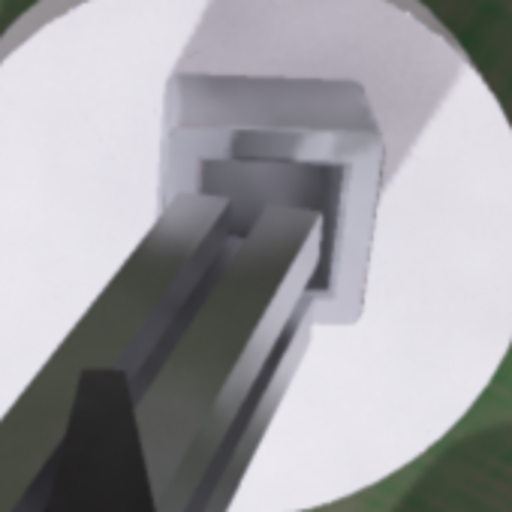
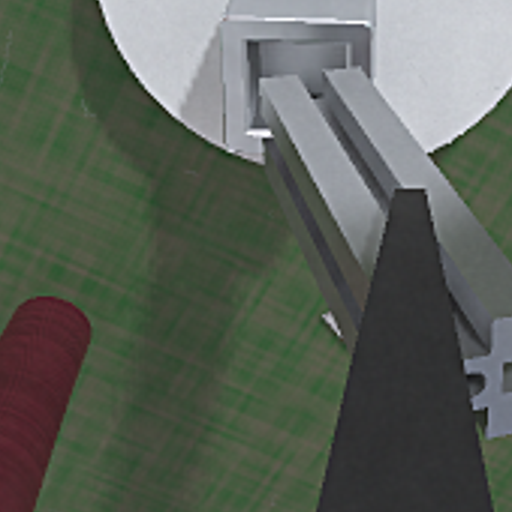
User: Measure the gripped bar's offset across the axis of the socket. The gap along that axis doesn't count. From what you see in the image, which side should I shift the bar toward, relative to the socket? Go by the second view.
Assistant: The left
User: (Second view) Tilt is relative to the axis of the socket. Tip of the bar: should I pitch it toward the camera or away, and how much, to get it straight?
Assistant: Toward, 5°
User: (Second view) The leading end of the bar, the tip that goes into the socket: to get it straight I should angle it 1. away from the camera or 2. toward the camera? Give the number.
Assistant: 2
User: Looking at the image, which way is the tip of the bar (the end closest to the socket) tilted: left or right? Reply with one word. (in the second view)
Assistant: left
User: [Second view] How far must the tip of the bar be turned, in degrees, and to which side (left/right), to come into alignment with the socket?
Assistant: 18 degrees, right
